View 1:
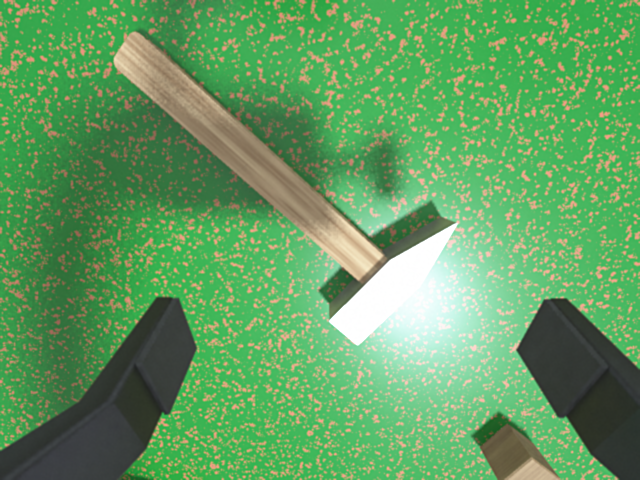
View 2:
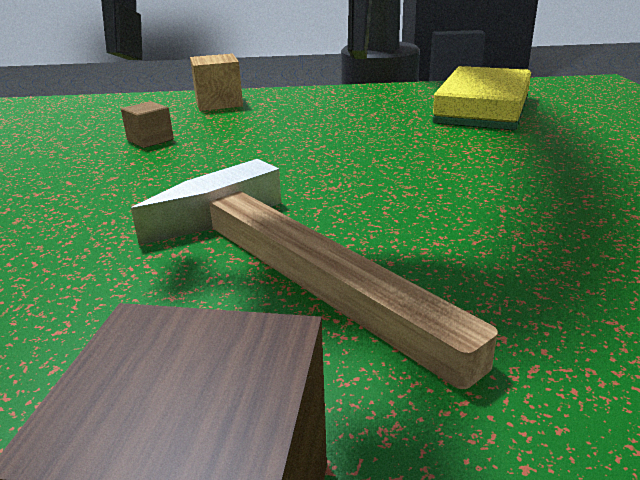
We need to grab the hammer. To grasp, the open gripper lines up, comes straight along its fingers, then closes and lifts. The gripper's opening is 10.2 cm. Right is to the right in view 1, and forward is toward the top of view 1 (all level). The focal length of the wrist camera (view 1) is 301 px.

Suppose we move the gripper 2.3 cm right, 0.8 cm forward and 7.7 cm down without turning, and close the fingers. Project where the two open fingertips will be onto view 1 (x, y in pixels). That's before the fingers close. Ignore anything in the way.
(292, 240) and (479, 240)

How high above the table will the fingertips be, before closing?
1.4 cm

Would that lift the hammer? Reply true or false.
false
